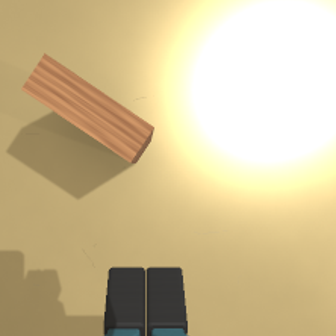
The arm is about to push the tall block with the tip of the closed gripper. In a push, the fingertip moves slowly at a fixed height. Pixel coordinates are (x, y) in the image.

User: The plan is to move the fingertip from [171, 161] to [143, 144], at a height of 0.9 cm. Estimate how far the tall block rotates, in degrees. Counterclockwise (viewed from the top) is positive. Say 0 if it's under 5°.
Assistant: 0
